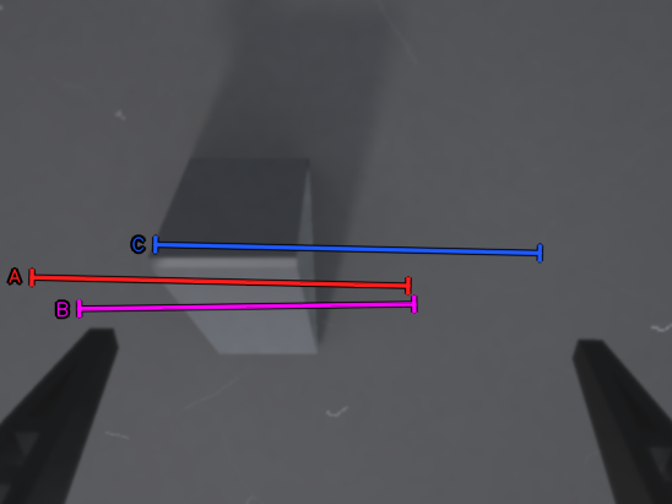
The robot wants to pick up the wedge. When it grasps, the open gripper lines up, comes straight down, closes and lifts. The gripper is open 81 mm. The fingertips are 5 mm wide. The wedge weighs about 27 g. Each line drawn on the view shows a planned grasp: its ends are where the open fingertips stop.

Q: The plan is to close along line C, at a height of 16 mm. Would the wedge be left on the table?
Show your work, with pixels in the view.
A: Open fingertips: [155, 244] and [539, 253]
Way in: clear.
The fingers overlap it by 16 mm from their tips.
Width at the pads: 28 mm
Once gripped, the pads press on it about 10° from head-on.
Weight: about 27 g
Center of mass: [250, 267], 8 mm horizontally from the middle of where it's gripped
The pads can hold that.
Answer: No.
